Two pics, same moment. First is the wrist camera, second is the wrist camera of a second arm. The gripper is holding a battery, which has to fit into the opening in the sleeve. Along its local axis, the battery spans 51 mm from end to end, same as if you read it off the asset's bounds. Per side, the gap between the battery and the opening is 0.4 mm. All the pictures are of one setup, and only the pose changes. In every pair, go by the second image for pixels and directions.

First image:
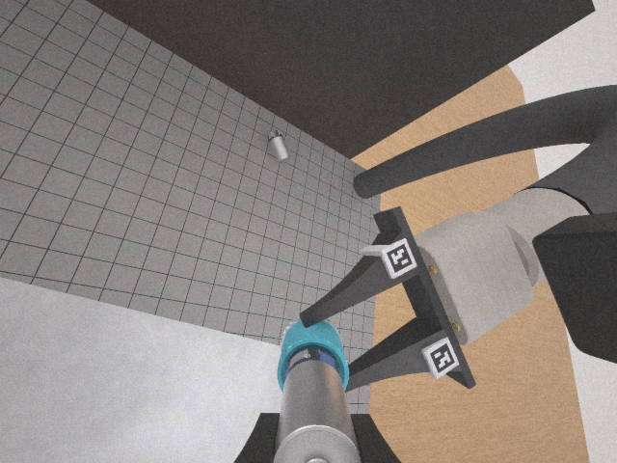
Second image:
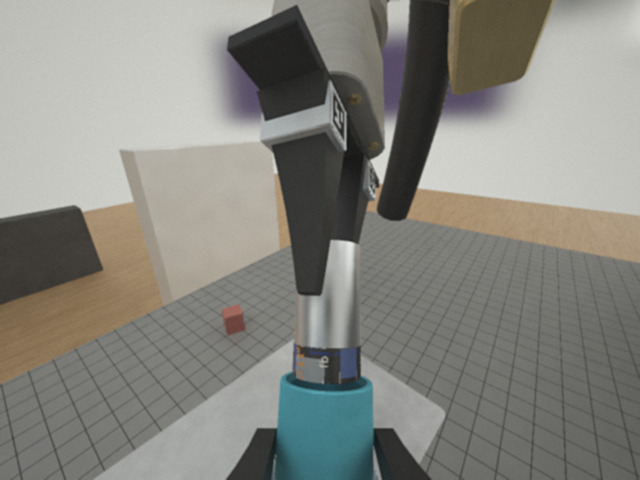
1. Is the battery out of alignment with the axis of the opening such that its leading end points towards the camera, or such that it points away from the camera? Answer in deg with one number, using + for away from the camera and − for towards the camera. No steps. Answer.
0

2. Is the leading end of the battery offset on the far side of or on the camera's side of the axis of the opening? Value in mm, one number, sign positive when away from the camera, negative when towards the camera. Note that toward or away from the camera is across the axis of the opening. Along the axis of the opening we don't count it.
0

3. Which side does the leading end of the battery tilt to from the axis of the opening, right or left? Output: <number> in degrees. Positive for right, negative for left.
0

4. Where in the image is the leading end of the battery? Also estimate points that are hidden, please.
[326, 375]

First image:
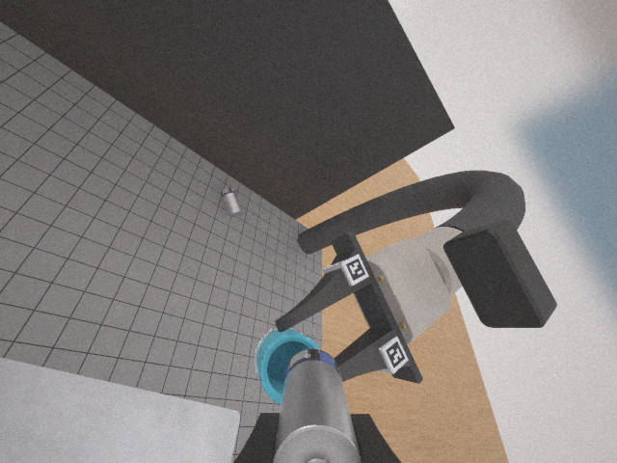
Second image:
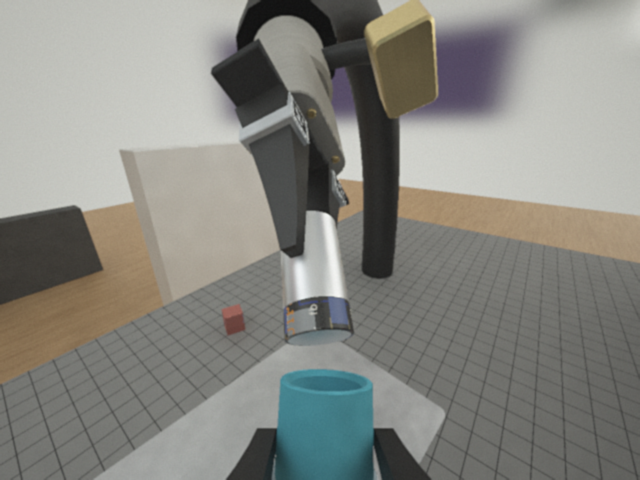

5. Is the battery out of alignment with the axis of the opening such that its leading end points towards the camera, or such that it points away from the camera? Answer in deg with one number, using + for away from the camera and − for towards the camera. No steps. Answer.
-18

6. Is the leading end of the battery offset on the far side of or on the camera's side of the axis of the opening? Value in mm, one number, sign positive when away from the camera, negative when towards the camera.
-6

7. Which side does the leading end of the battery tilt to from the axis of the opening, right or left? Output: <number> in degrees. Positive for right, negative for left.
9

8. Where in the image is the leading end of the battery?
[319, 338]

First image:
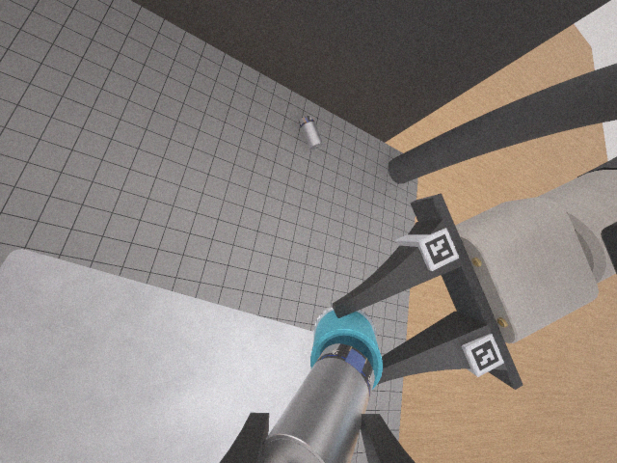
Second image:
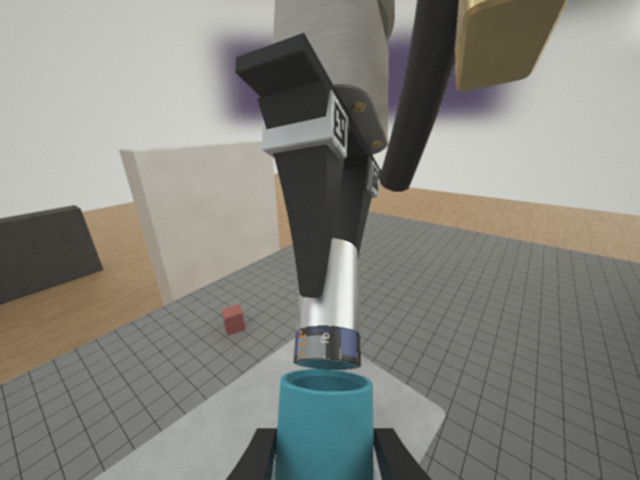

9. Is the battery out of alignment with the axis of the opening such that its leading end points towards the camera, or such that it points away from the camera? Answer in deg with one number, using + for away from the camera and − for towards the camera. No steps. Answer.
-19

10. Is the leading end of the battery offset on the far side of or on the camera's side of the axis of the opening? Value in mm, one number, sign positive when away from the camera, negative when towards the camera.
0

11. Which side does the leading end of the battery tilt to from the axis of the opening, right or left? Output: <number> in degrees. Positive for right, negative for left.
0

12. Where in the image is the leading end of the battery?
[327, 365]
